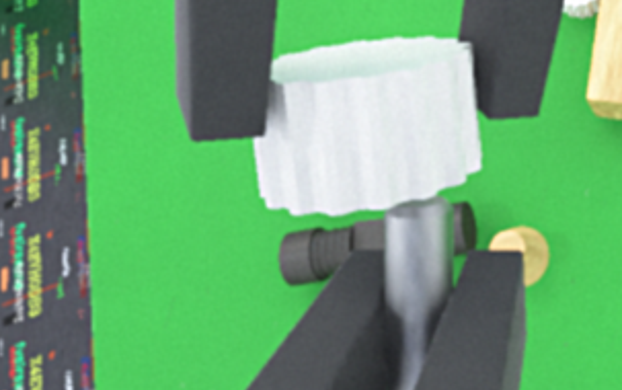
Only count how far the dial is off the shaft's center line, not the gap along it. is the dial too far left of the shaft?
yes
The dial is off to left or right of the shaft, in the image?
Left
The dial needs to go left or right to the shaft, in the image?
Right
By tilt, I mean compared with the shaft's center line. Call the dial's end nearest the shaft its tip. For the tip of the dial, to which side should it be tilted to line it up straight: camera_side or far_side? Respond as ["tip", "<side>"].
["tip", "camera_side"]
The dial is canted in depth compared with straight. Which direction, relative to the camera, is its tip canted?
Away from the camera
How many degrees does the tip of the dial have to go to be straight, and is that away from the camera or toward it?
4°, toward the camera
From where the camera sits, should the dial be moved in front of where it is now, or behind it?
in front
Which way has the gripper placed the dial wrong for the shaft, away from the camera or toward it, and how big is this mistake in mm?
Away from the camera, 5 mm.
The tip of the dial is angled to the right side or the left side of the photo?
It is angled to the right side.
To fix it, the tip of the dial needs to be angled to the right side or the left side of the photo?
It needs to be angled to the left side.
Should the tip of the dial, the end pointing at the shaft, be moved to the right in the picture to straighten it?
No
